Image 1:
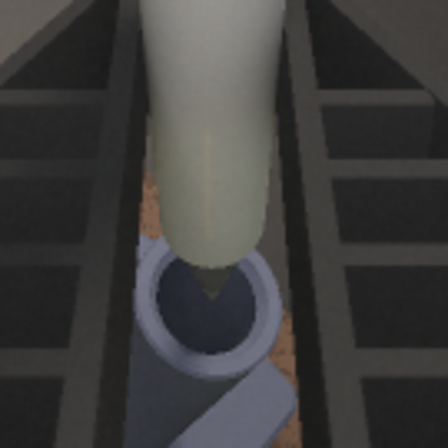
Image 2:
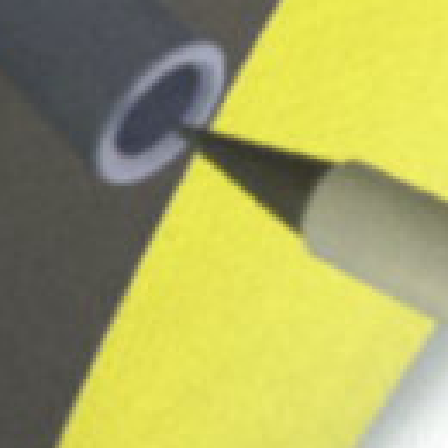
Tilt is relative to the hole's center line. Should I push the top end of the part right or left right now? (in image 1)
Right
